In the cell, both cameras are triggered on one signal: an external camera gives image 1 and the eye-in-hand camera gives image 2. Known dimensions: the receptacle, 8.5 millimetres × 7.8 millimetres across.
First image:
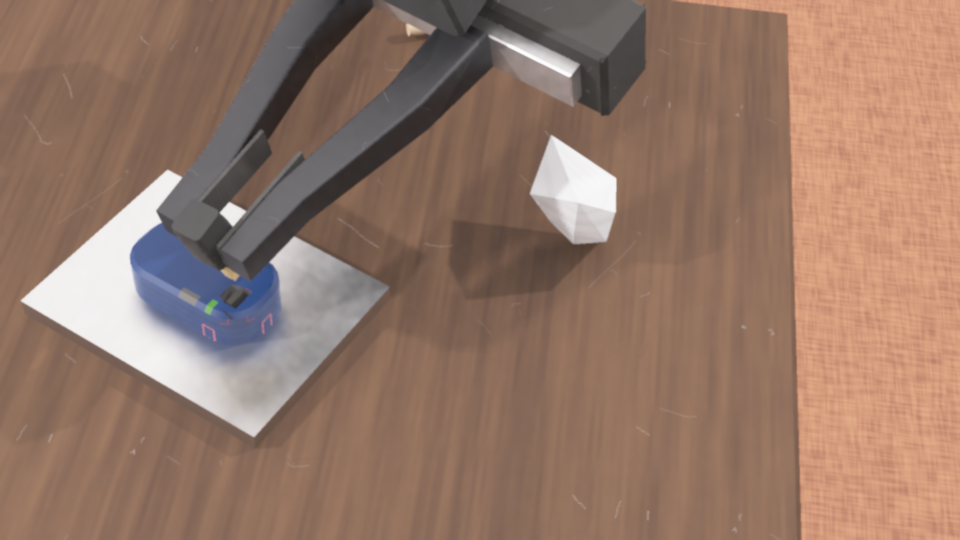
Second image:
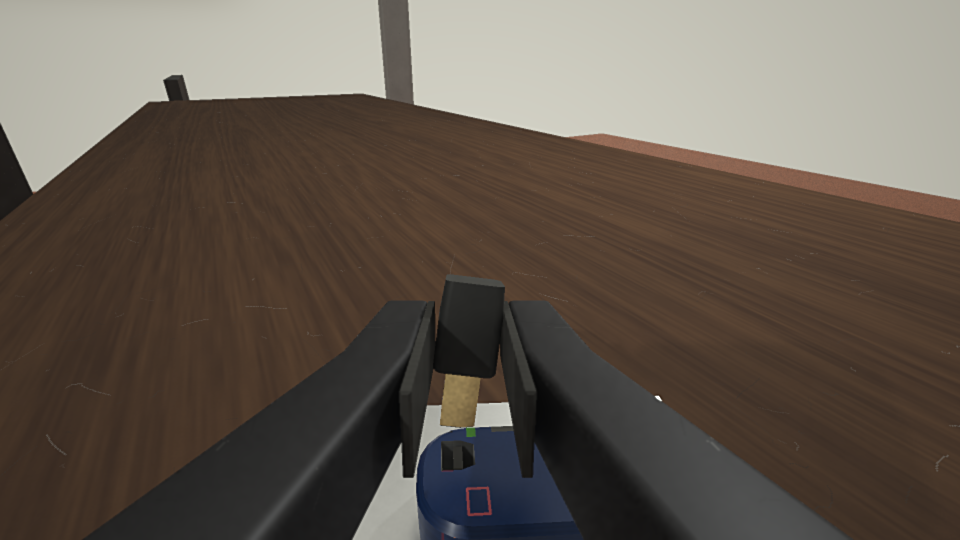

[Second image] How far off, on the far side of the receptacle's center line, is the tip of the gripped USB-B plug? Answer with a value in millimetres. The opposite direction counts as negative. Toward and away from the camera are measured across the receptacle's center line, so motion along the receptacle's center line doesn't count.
-1.6
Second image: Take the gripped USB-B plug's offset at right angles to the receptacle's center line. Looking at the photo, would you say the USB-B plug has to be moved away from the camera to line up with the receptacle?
Yes
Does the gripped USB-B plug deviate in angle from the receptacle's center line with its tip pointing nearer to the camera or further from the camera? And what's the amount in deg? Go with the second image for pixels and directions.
nearer, 20 deg
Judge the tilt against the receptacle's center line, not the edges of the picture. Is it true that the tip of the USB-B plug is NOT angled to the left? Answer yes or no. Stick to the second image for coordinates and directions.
no
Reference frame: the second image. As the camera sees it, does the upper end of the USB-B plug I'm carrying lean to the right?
Yes
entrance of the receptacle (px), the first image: (234, 295)
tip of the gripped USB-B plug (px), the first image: (234, 267)
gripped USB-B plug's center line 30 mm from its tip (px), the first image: (195, 220)
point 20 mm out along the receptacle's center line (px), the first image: (229, 254)
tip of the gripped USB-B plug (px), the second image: (457, 419)
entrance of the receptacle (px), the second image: (457, 454)
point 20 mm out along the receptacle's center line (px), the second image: (456, 388)
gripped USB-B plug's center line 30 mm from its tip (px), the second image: (474, 283)
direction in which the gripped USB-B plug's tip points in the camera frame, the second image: [-0.12, 0.98, 0.12]
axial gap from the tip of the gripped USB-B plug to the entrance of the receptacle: 12.6 mm
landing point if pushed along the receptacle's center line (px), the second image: (457, 460)
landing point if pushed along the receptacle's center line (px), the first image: (237, 292)
